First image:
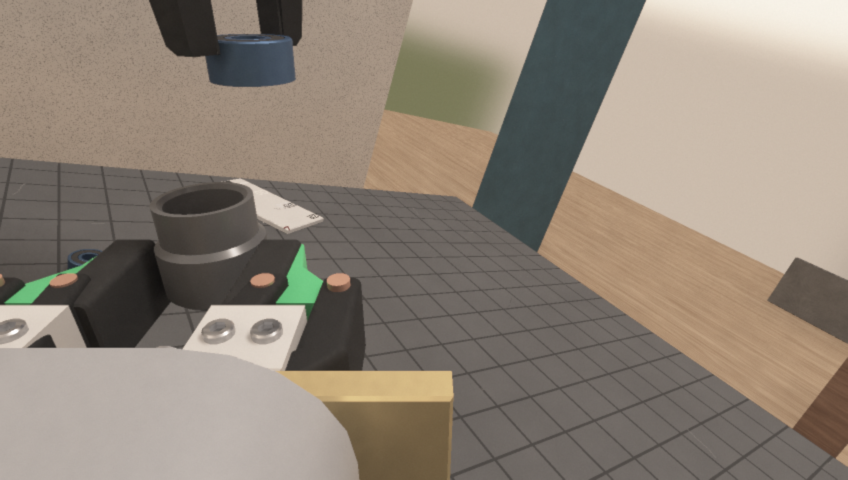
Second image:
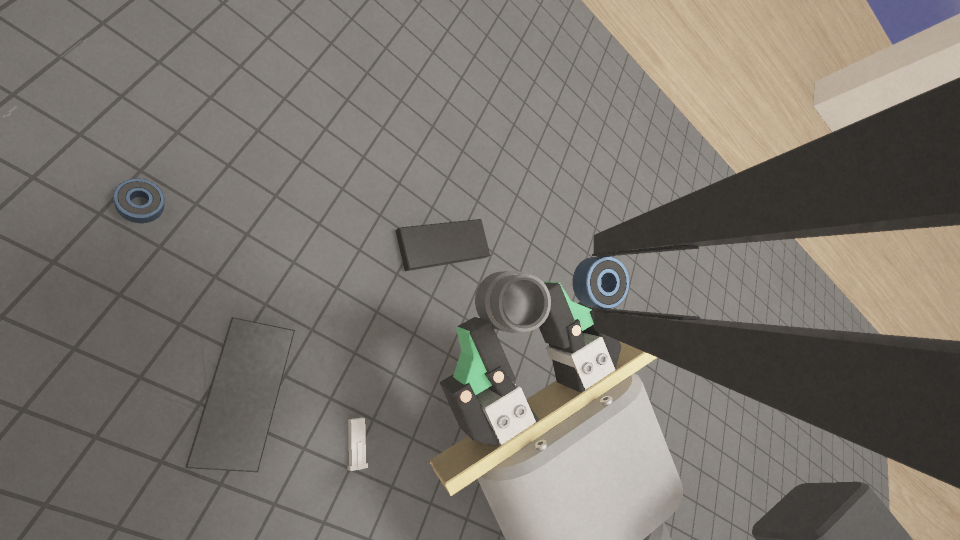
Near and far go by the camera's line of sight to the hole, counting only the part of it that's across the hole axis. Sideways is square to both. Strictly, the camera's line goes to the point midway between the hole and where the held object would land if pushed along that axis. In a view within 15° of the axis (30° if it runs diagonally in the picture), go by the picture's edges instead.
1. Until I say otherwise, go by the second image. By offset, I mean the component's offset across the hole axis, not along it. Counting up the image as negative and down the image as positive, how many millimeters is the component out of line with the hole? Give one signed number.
-8.6 mm
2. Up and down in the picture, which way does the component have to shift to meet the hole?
Down
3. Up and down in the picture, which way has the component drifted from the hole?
Up
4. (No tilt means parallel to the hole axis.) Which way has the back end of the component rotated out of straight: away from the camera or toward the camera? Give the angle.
Away from the camera, 2°
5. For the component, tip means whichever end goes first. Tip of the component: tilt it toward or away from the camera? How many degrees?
Away, 2°
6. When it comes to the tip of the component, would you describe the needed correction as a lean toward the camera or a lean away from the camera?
Away
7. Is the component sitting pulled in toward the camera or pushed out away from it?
Pushed out away from the camera, 13.0 mm.
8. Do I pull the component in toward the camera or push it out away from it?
Pull it in toward the camera, 13.0 mm.
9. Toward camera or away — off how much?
13.0 mm away from the camera.
